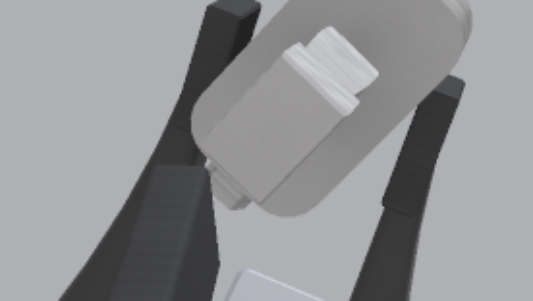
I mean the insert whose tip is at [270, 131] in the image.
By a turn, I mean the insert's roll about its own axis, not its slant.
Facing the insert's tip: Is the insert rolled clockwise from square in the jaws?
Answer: Yes

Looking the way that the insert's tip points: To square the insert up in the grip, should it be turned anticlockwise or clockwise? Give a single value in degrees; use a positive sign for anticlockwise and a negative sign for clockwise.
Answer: -24

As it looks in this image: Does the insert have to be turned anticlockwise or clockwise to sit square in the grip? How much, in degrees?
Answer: 24° anticlockwise

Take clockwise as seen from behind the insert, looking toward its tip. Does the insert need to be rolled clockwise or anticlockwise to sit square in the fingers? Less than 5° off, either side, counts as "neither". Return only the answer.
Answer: Clockwise
